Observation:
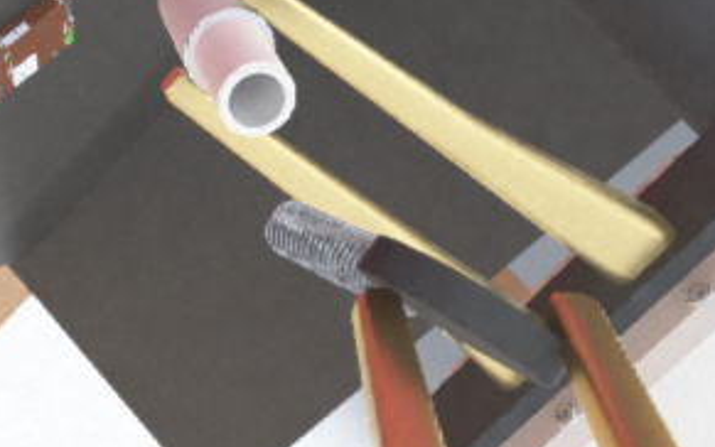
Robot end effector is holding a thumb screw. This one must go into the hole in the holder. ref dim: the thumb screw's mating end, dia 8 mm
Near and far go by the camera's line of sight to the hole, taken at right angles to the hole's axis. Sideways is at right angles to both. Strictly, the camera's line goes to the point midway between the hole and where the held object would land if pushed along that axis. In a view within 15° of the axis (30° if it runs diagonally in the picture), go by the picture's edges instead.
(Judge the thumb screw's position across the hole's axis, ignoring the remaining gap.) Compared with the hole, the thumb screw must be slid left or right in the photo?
Right
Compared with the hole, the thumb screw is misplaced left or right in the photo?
Left
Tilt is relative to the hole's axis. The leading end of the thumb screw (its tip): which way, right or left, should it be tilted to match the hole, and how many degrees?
Right, 21.2°
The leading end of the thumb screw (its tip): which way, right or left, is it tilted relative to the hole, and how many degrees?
Left, 21.2°
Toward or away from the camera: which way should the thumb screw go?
Toward the camera
